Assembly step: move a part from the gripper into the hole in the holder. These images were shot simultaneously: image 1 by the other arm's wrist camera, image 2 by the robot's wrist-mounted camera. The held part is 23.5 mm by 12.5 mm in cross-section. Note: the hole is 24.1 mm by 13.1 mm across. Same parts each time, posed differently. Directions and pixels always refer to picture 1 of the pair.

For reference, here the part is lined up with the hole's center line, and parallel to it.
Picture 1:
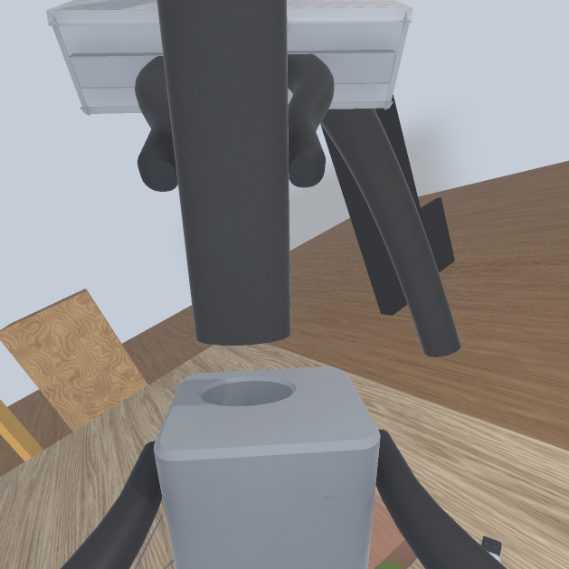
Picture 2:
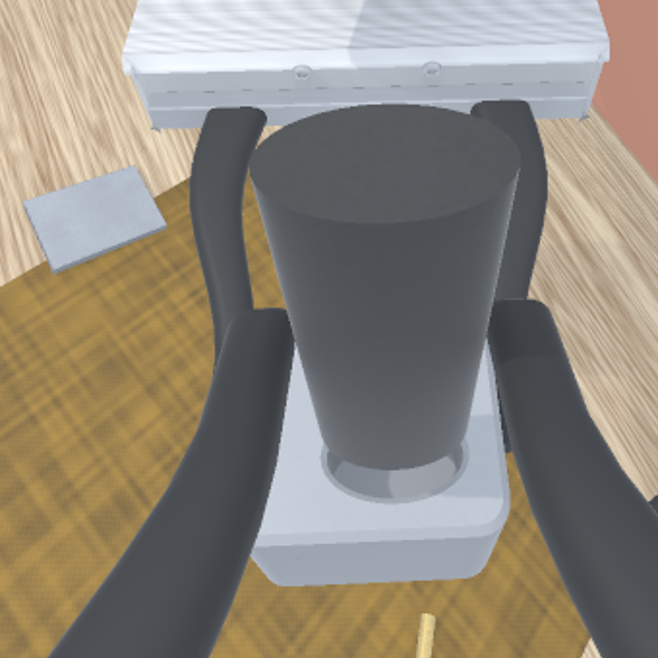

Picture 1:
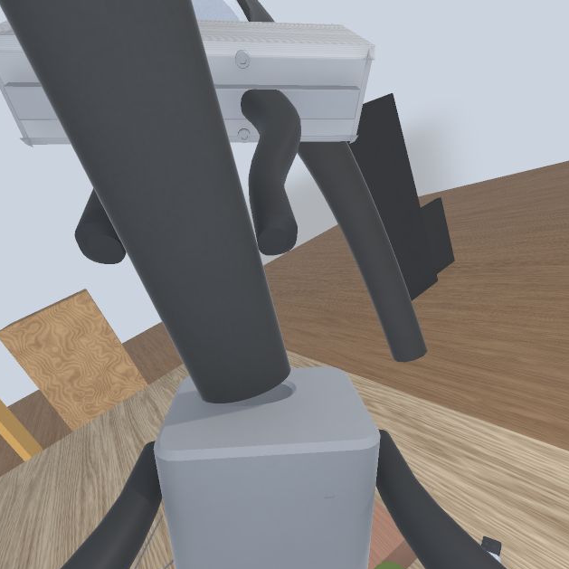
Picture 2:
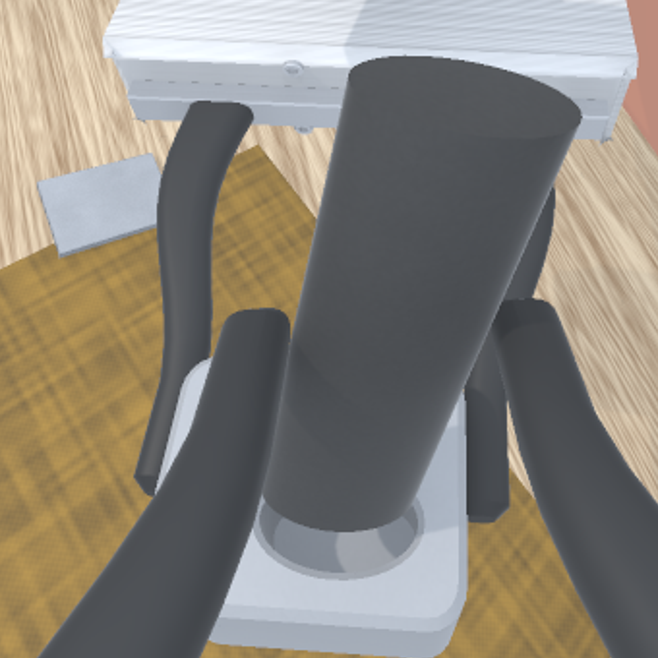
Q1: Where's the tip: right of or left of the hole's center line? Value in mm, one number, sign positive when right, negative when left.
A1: 0
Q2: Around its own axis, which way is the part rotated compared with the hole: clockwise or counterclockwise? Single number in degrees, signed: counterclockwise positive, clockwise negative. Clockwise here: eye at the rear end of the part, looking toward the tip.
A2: 5
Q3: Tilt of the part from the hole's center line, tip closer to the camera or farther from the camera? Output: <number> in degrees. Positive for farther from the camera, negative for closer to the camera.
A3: 14
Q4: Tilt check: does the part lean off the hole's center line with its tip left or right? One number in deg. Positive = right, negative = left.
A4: 13
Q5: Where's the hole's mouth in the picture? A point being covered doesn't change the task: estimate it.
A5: x=247, y=390
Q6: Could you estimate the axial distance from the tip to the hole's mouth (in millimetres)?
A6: 5 mm

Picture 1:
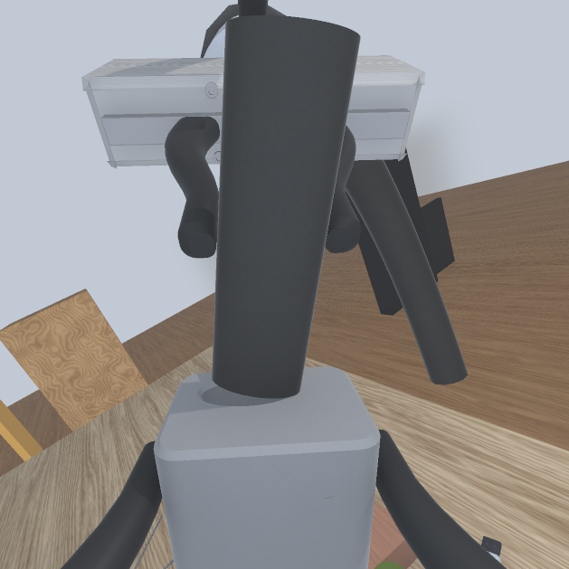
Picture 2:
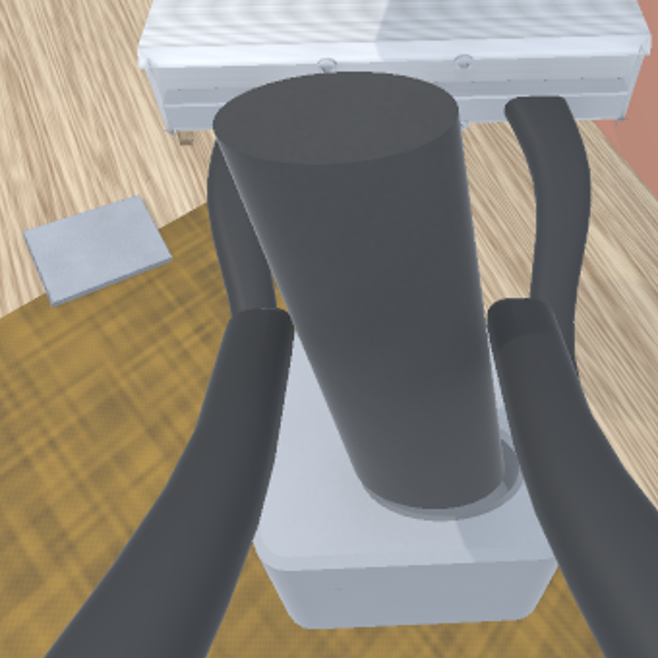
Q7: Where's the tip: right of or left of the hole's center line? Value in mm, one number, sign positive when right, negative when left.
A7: 2
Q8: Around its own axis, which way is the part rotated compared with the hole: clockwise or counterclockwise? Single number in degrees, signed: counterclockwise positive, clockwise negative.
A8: -9
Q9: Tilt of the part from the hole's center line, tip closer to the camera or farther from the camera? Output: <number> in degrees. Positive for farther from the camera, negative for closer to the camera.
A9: 6
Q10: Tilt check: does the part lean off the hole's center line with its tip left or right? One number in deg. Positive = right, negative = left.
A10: -7
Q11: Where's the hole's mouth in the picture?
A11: x=247, y=390
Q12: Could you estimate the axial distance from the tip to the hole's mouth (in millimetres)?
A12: 2 mm

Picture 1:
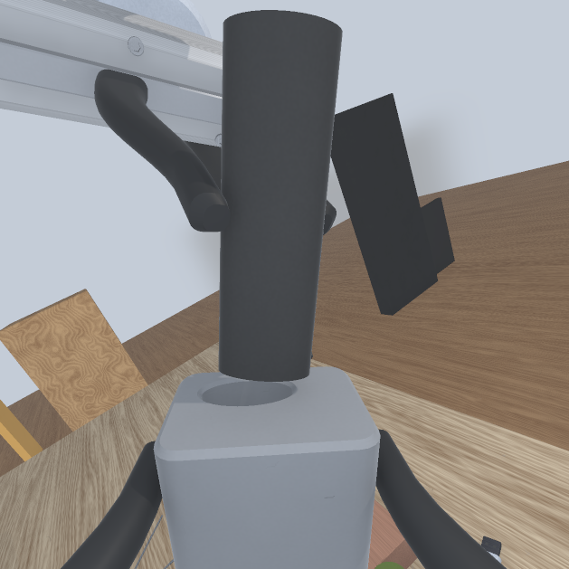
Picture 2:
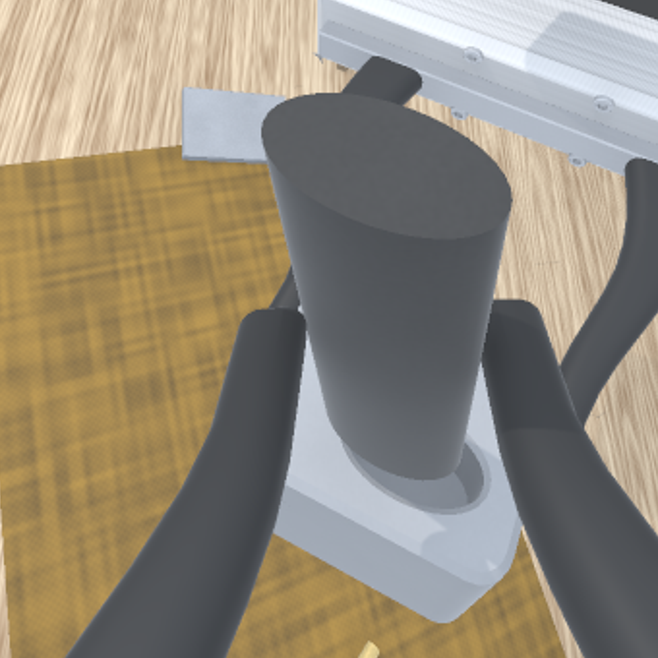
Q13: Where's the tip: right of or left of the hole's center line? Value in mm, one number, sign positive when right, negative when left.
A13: 5
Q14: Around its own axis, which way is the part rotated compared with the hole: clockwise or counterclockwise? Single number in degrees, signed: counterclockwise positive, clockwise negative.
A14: -3
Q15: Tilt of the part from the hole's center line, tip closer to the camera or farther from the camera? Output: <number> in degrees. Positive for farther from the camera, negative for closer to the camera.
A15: -3
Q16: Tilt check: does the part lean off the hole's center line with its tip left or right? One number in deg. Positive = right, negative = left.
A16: -5
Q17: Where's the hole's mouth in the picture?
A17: x=247, y=390
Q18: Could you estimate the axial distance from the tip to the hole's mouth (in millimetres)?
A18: 6 mm
